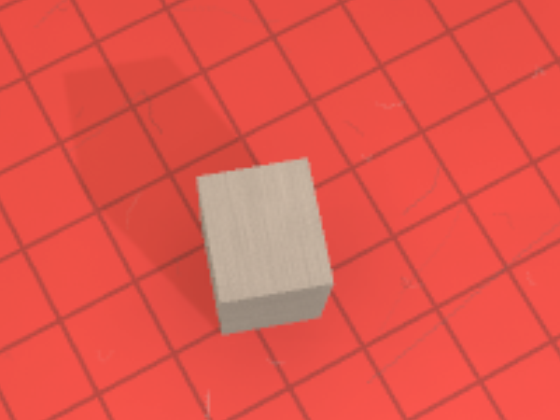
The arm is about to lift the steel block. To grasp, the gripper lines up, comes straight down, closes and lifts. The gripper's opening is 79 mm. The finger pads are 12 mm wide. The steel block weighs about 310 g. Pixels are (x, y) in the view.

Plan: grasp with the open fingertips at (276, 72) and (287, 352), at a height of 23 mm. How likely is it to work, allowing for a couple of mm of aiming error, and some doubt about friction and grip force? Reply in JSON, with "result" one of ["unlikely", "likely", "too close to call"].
{"result": "likely"}
